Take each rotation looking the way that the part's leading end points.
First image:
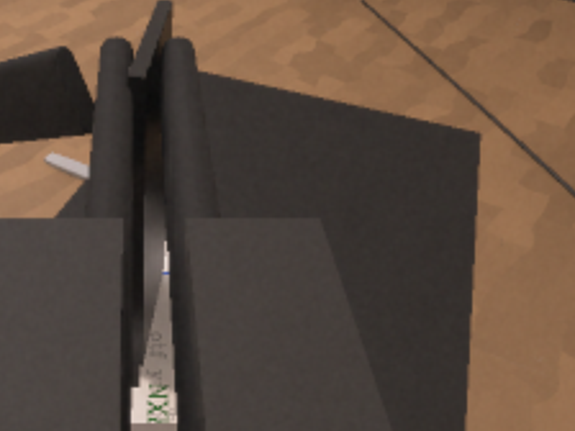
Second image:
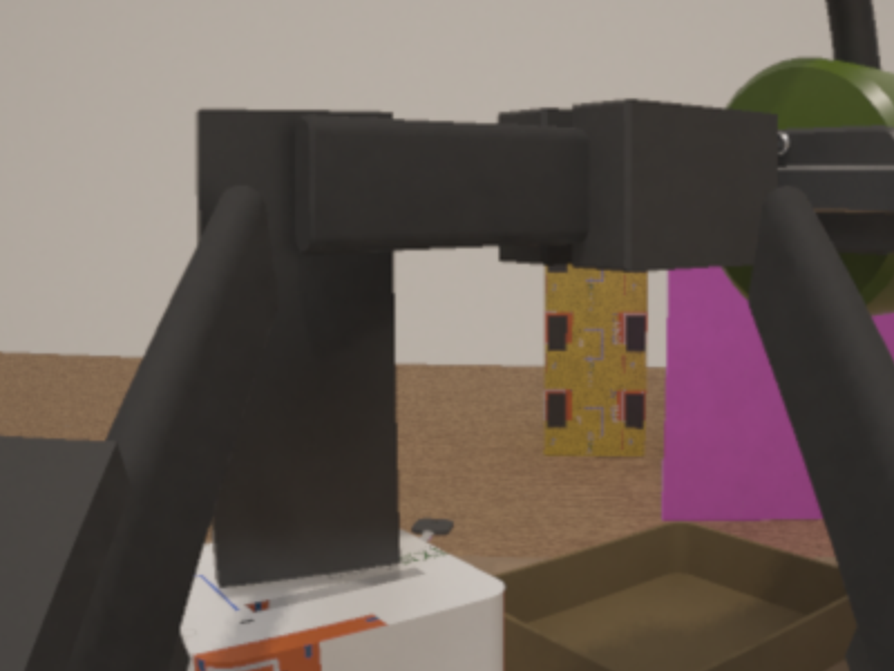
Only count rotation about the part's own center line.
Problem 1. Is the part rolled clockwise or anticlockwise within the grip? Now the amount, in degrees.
11.0° clockwise

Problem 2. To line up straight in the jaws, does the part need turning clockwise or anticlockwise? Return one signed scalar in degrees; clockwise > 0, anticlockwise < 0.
-11.0
